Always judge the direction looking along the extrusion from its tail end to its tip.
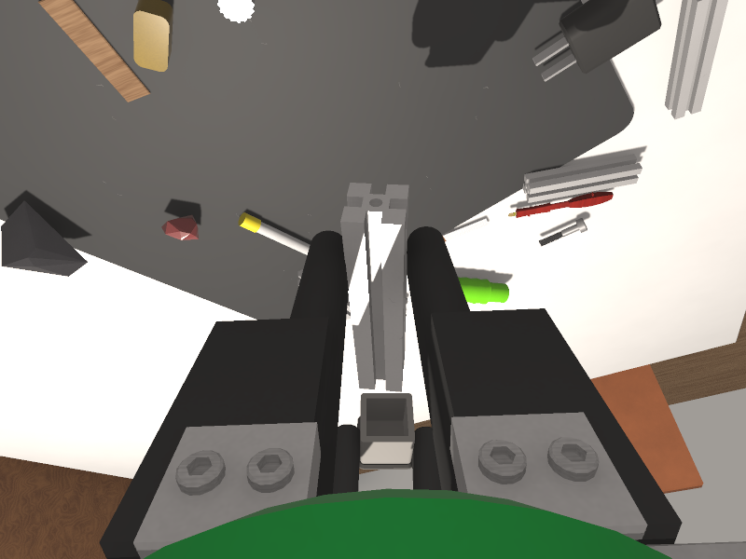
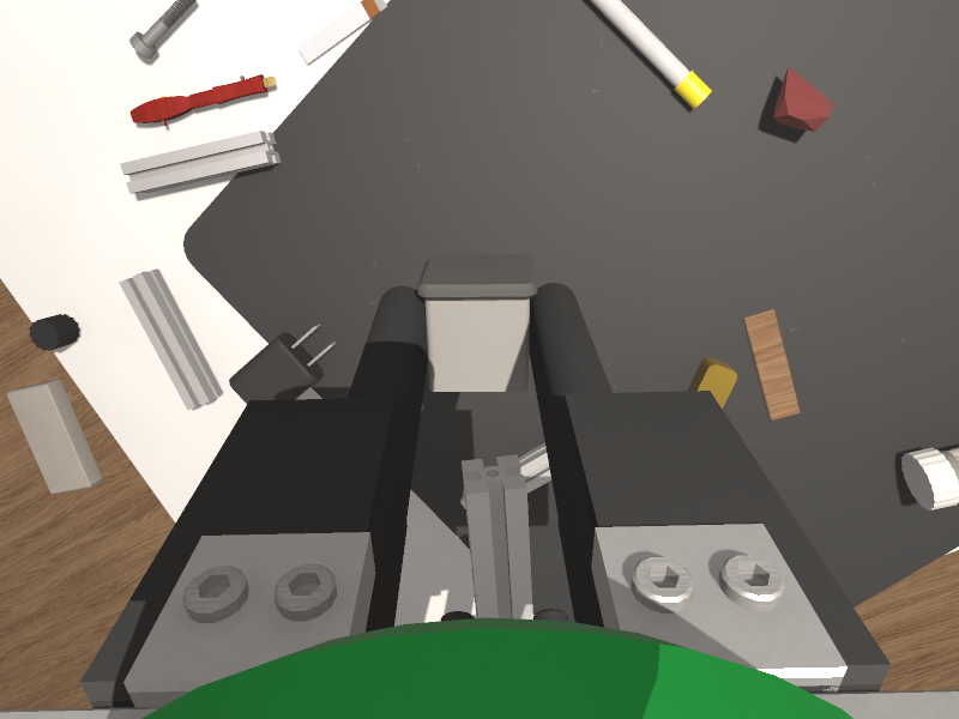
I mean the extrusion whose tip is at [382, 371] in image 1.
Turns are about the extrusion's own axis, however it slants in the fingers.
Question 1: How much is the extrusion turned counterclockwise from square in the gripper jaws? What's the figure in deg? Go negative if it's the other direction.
-8
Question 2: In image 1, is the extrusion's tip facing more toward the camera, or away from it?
away
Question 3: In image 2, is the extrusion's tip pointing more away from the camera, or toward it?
toward
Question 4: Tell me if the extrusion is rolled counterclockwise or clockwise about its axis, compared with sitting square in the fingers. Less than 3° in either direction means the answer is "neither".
clockwise
